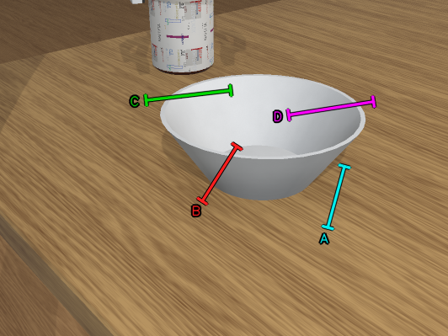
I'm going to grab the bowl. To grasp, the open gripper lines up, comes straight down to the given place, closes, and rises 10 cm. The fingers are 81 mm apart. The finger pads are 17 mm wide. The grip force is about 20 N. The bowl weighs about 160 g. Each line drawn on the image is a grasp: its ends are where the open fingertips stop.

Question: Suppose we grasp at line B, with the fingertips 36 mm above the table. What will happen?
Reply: It swings in the fingers, since they grip too far from its center of mass.
